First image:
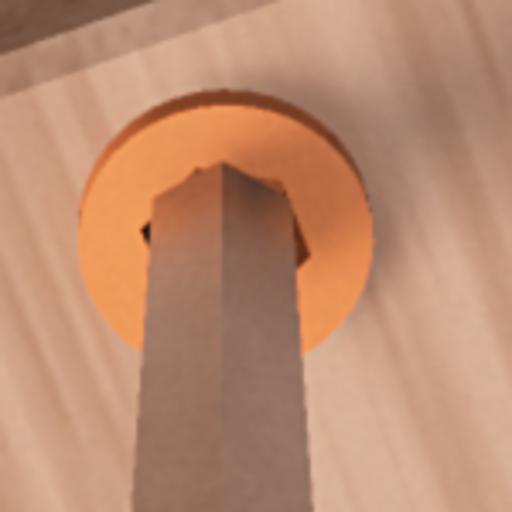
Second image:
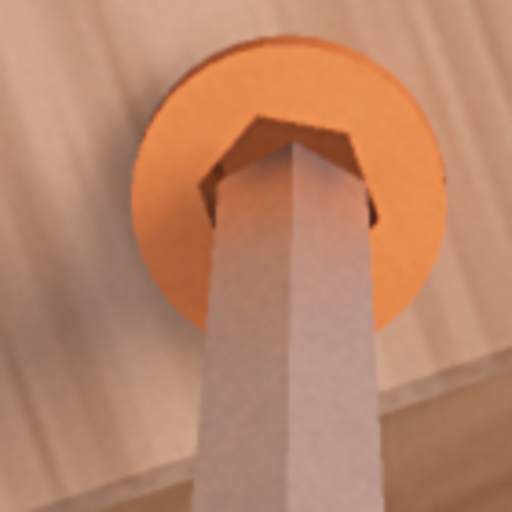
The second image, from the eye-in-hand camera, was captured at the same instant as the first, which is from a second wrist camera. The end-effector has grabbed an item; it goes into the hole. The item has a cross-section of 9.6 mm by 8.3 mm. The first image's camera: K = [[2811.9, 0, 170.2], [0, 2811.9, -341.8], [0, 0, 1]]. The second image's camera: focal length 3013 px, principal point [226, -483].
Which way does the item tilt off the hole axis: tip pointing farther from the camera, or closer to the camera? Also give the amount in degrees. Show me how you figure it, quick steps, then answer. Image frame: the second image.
Tip at [292, 219]
30 mm back along its center line: [288, 460]
If it were straight, that would be at [269, 406]
The difference has a component of 52.3 px farther from the camera
At about 21.19 px/mm, that's 52.3 / 21.19 = 2.5 mm
Its tail end leans asin(2.5 / 30) = 5° that way, so its tip points closer to the camera
Answer: 5° closer

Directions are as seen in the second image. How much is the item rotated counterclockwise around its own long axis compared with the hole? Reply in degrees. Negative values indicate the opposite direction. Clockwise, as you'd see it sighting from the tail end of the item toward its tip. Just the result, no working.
-20

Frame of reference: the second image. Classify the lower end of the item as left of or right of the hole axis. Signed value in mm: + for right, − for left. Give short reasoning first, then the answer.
Tip at [292, 219], hole at [288, 202]
Gap along the axis ≈ 0.5 mm
Pushed straight in, it lands at [293, 217]
Its miss has a component of 6.6 px right
Scale that way ≈ 17.7 px/mm
Offset = 6.6 / 17.7 = 0.4 mm
Answer: 0.4

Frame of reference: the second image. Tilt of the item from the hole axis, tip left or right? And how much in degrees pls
2° left

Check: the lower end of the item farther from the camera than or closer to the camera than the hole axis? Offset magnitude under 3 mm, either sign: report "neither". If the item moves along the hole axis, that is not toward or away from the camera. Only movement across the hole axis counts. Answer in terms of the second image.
neither

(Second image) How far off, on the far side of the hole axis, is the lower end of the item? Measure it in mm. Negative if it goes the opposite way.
0.8
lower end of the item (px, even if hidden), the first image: [221, 233]
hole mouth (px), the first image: [225, 242]
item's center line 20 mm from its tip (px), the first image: [221, 369]
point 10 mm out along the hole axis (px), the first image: [231, 321]
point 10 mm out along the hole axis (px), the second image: [281, 255]
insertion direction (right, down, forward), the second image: [0.06, -0.06, 1.00]
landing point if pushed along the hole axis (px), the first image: [221, 229]

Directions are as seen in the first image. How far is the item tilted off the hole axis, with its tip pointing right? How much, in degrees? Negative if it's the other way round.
1

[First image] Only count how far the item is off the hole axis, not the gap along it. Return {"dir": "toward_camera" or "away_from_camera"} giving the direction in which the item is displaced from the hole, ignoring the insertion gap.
{"dir": "toward_camera"}

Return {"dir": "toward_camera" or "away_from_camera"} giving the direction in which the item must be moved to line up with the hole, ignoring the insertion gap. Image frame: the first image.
{"dir": "away_from_camera"}
